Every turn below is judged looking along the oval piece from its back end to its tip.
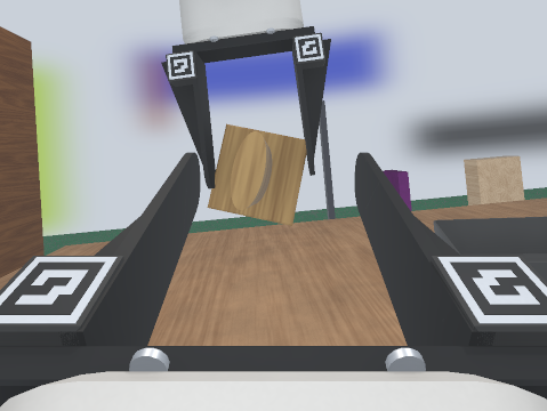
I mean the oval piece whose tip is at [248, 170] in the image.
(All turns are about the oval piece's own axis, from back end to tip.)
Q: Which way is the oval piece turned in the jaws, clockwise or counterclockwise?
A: counterclockwise
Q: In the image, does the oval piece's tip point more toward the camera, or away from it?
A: toward
